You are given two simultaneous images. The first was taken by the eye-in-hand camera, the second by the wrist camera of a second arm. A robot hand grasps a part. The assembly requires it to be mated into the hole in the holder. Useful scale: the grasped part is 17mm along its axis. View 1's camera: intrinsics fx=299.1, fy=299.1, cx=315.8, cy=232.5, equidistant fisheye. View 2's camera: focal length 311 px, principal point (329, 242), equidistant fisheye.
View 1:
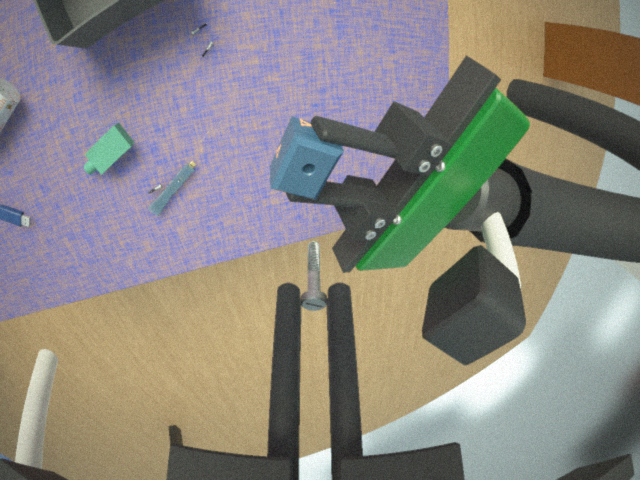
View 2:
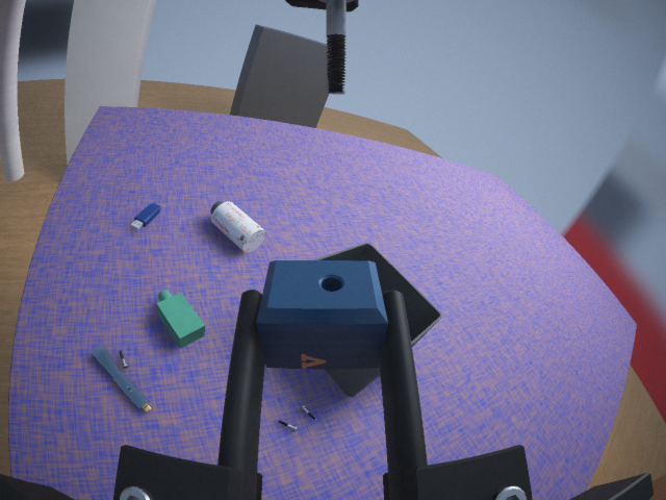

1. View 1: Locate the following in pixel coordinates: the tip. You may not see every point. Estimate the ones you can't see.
(313, 245)

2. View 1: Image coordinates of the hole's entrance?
(308, 169)

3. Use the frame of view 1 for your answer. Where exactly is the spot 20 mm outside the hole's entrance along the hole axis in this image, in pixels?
(316, 210)

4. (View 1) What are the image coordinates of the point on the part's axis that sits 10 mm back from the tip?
(313, 277)

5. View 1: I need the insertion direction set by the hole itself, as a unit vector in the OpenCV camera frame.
[-0.13, -0.74, 0.66]

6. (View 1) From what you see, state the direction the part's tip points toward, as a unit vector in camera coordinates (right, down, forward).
[-0.01, -0.71, 0.70]

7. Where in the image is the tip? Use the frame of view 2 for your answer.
(335, 93)

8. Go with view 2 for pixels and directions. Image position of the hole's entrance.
(331, 282)

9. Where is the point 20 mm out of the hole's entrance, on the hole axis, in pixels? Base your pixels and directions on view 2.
(334, 184)

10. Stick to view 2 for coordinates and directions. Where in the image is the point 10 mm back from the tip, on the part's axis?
(336, 30)

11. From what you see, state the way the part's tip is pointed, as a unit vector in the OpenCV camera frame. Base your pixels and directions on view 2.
[0.00, 0.90, 0.44]

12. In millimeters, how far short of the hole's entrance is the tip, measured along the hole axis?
33.7 mm

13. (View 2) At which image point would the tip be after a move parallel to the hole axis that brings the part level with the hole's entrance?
(331, 273)

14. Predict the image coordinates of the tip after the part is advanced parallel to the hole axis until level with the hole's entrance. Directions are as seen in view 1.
(300, 167)

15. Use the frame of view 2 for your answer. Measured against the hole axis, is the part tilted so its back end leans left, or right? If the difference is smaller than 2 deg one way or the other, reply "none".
none

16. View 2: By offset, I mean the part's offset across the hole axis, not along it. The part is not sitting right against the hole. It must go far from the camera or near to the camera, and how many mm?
Near to the camera, by 2.9 mm.

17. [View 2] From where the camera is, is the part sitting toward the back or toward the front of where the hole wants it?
back

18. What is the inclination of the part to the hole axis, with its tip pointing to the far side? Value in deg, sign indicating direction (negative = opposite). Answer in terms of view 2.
-7

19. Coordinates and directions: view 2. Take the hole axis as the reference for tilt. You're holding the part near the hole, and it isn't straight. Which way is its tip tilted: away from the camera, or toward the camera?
toward

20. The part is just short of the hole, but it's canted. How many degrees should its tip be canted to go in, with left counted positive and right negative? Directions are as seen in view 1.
+7°

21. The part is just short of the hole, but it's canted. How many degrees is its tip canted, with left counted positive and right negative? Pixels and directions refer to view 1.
-7°
